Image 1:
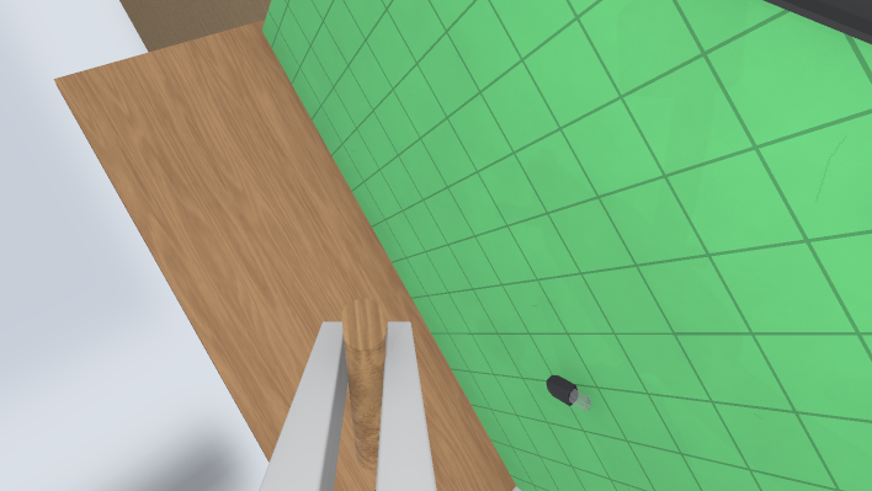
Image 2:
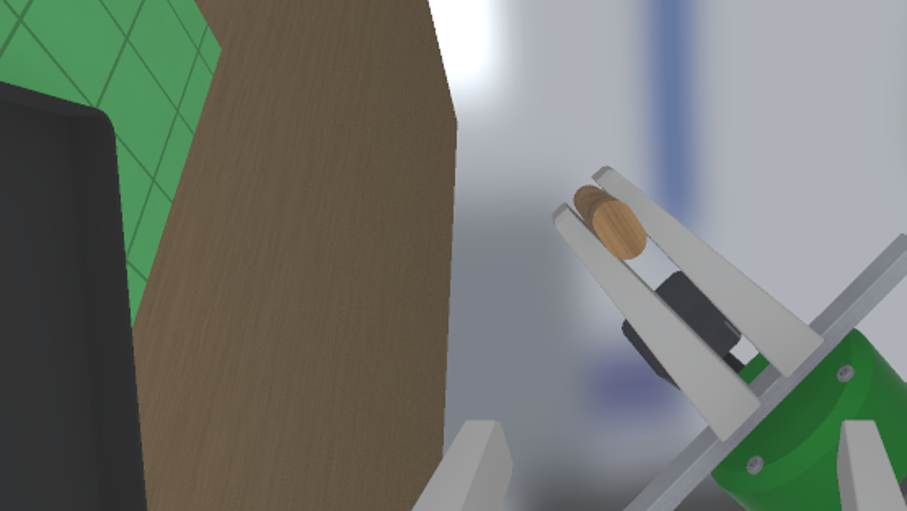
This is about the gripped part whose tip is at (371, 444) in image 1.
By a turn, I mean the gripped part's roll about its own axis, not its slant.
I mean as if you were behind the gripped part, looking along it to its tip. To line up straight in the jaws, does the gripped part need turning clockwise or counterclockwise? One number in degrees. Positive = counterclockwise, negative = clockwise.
-11
